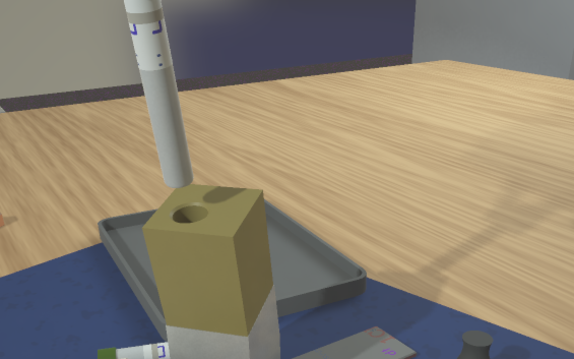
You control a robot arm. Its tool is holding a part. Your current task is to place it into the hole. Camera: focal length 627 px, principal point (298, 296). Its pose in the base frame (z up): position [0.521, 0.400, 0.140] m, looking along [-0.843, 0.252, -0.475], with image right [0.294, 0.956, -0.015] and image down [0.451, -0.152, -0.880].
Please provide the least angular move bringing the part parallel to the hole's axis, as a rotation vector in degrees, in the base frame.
[0, 0, 0]
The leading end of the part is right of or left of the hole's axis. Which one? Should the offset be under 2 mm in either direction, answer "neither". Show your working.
Tip at (179, 181), hole at (189, 212)
Gap along the axis ≈ 12.2 mm
Pushed straight in, it lands at (185, 213)
Its miss has a component of 4.0 px left
Scale that way ≈ 2.89 px/mm
Offset = 4.0 / 2.89 = 1.4 mm
Answer: neither
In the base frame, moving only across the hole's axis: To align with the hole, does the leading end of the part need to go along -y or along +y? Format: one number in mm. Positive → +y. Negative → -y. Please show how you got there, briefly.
Move right ≈ 1.4 mm, along [0.08, 0.99, 0.09]
Move farther from the camera ≈ -0.2 mm, along [-0.99, 0.06, 0.16]
y: 1.4 × 0.99 + -0.2 × 0.06 = 1.4 mm
Answer: 1.4
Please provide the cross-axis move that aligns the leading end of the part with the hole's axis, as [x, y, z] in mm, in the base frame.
[0.3, 1.4, 0.1]
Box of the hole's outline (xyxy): [171, 203, 207, 222]
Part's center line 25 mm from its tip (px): (164, 110)
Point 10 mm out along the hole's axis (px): (184, 187)
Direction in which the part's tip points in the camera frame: [0.07, 0.78, 0.62]
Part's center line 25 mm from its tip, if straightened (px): (165, 109)
